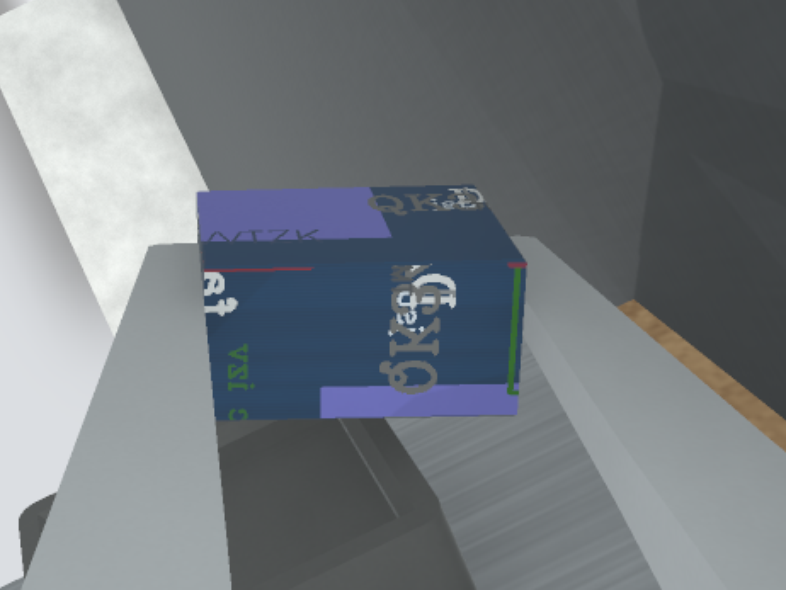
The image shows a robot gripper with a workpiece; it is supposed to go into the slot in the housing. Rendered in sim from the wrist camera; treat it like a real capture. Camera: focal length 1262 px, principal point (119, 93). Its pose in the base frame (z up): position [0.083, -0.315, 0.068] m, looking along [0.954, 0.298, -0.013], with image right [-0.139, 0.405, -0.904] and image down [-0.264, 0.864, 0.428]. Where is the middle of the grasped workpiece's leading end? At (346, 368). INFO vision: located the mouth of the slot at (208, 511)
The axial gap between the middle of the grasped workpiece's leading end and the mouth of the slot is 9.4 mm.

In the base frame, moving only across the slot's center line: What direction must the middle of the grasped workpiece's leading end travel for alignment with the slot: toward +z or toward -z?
+z

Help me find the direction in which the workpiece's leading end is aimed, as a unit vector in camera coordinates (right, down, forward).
[0.03, 0.96, 0.29]

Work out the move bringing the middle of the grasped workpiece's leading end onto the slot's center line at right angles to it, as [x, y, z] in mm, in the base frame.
[-2.6, 0.0, 25.7]

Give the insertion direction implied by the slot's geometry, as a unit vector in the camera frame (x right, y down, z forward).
[0.41, 0.86, 0.30]

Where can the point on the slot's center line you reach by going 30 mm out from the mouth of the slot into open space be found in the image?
(120, 336)

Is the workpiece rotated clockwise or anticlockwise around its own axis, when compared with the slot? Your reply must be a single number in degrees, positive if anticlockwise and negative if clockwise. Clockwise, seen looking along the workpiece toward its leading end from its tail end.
-10

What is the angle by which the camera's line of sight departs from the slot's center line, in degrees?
54°

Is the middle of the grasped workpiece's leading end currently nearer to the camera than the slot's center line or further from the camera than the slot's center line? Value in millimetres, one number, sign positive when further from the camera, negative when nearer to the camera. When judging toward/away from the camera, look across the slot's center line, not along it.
+3

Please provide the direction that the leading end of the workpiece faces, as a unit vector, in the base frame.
[0.02, 0.93, 0.37]

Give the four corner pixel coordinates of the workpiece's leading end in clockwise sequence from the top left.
(198, 327), (468, 322), (517, 416), (206, 422)

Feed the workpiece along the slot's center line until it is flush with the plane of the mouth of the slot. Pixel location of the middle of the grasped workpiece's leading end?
(369, 422)

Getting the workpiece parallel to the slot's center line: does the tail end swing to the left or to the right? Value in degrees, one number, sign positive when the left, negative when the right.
+22

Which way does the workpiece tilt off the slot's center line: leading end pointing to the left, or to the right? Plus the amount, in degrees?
Left, 22°

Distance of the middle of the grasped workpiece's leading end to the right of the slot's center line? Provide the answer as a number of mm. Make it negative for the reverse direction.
+26

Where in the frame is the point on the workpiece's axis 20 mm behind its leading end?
(348, 235)

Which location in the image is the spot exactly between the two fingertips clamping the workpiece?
(339, 250)

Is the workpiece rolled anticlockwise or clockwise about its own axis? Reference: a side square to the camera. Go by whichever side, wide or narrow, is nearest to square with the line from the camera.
Anticlockwise

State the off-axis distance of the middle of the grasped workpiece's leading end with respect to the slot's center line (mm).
26 mm

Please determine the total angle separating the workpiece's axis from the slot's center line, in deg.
22°
